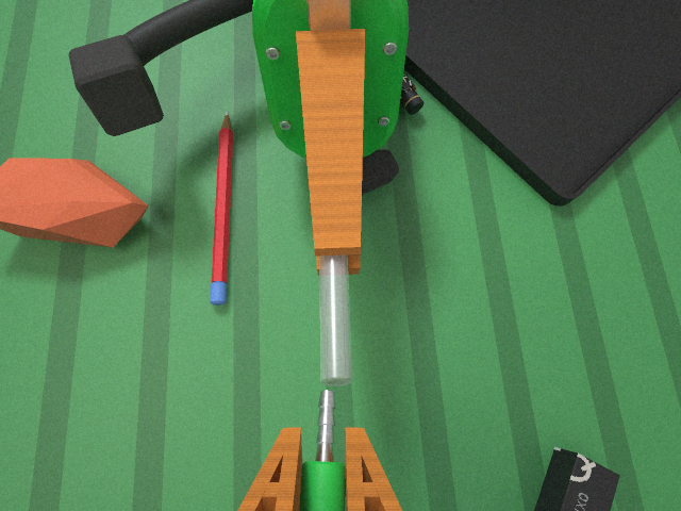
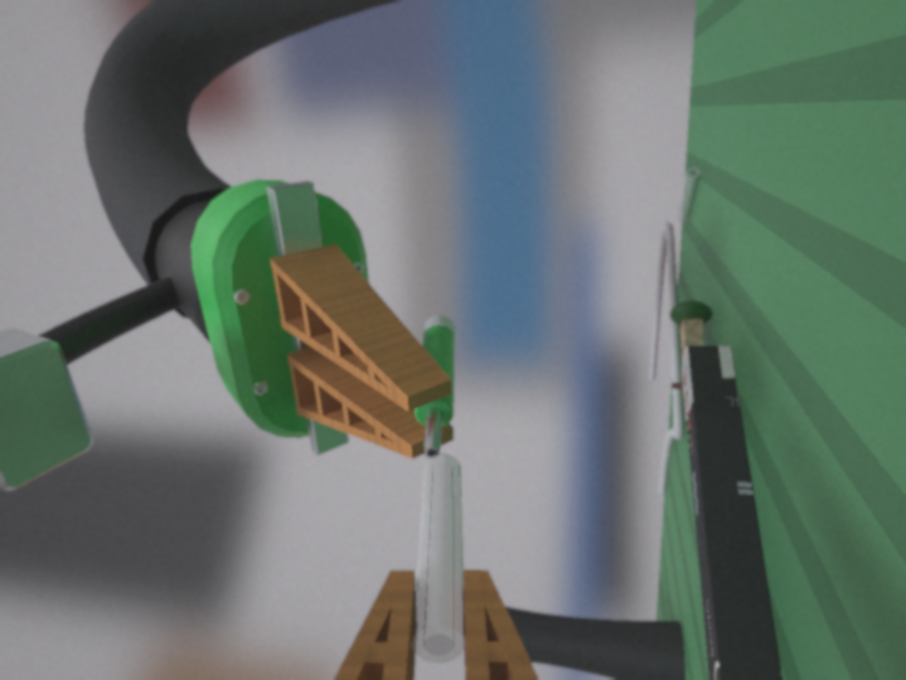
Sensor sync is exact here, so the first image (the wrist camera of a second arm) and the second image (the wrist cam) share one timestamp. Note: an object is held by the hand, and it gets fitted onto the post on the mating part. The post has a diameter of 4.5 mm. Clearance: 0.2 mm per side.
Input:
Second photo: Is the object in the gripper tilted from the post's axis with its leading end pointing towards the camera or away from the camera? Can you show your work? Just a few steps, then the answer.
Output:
Leading end at (442, 468)
30 mm back along its center line: (440, 567)
If it were straight, that would be at (439, 575)
The difference has a component of 7.2 px towards the camera
At about 3.8 px/mm, that's 7.2 / 3.8 = 1.9 mm
Its tail end leans asin(1.9 / 30) = 4° that way, so its leading end points away from the camera
=> Away
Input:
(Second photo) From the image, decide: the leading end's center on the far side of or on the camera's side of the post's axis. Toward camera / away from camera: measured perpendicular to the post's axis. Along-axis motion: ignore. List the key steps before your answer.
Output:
The second photo: leading end at (442, 468), post at (431, 453)
The first photo: leading end at (336, 382), post at (327, 391)
Let g be the gap along the axis, d the offset away from the second photo's camera, and s the offset to the right in the second photo
s ≈ 2.7 mm
In the second photo it looks 3.3 mm out along the axis: 0.63 g + 0.78 d - 0.01 s = 3.3
In the first photo it looks 2.4 mm out along the axis: 0.98 g + 0.02 d - 0.2 s = 2.4
Solving: g = 3.0 mm, d = 1.9 mm
=> Far side
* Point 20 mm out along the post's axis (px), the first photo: (331, 316)
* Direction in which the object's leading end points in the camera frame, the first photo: [0.02, 0.86, -0.51]
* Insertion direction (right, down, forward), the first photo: [-0.04, 0.87, -0.50]
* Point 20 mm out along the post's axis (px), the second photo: (428, 515)
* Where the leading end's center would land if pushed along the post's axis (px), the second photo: (443, 460)
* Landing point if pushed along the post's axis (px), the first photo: (336, 394)
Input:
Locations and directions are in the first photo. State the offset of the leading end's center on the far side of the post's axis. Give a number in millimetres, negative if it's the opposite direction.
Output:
2.5
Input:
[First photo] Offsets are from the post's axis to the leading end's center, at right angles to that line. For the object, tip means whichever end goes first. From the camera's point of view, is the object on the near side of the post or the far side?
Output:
The far side.
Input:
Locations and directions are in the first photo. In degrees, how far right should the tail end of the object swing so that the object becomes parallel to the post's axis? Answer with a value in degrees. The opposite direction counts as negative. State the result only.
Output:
4
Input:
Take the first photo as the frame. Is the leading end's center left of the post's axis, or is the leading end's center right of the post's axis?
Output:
Right
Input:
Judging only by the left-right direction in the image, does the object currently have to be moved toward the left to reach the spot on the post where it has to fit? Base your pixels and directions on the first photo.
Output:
Yes
